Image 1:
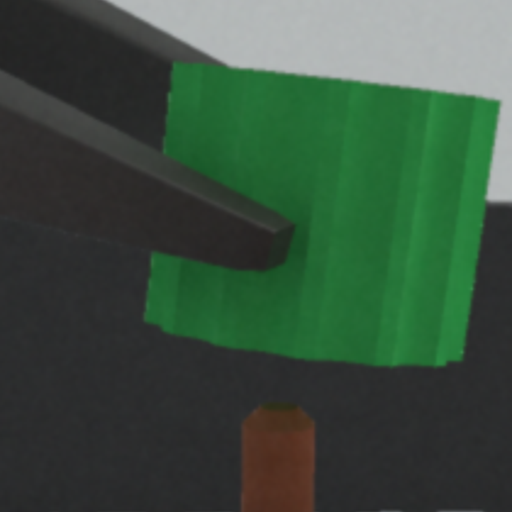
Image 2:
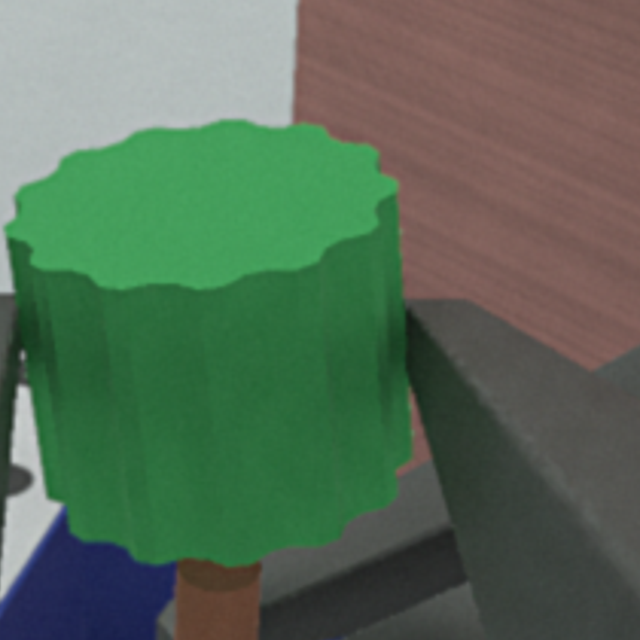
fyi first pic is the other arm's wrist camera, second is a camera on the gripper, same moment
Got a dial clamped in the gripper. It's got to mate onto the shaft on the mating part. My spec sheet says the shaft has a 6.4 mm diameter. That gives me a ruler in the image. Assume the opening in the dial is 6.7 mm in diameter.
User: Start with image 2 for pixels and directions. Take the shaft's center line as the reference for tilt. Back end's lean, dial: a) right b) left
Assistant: b
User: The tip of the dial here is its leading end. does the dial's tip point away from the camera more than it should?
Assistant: no
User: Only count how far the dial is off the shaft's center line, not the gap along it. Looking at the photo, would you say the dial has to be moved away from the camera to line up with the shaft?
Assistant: No
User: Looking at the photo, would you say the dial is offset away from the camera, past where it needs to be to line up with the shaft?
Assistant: Yes
